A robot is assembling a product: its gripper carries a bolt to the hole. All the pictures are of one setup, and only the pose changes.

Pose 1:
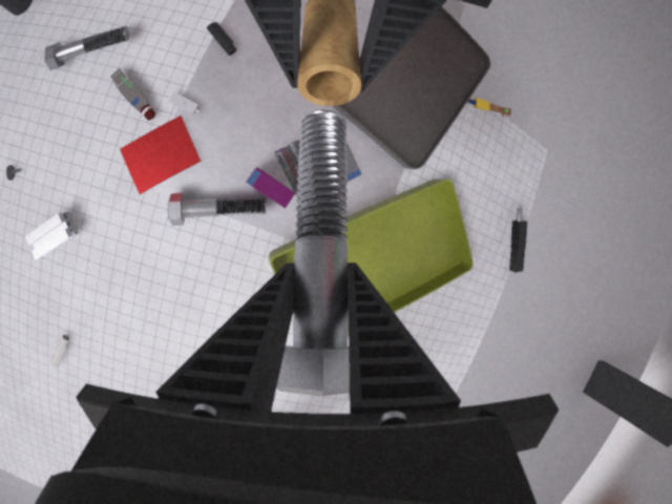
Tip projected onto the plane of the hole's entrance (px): [324, 86]
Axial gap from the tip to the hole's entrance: 21.6 mm

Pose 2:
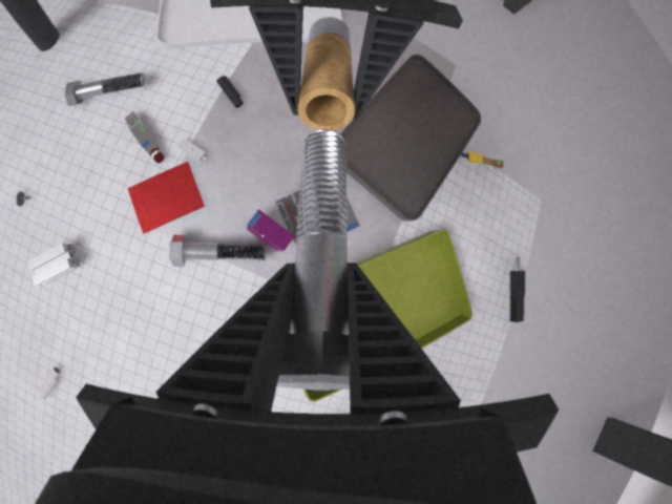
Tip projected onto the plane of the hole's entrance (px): [326, 111]
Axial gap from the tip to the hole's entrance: 24.9 mm

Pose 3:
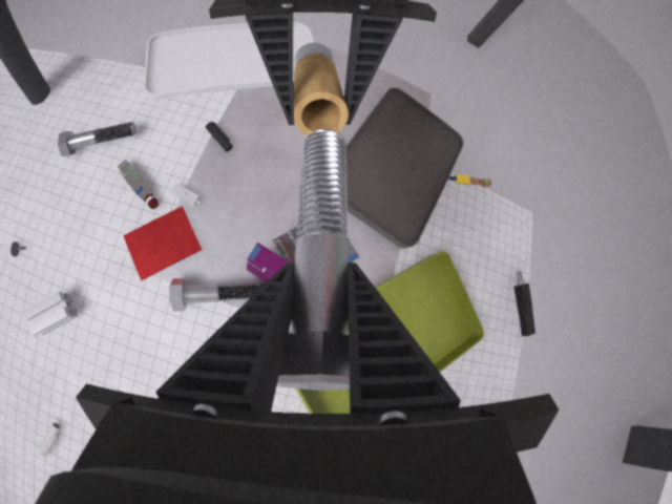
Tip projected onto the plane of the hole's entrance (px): [320, 113]
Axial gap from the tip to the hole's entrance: 30.3 mm

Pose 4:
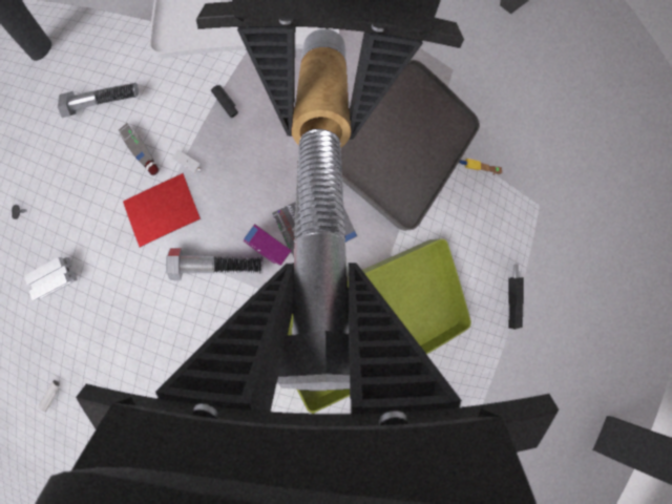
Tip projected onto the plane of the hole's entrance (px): [320, 127]
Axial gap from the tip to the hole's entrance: 11.7 mm
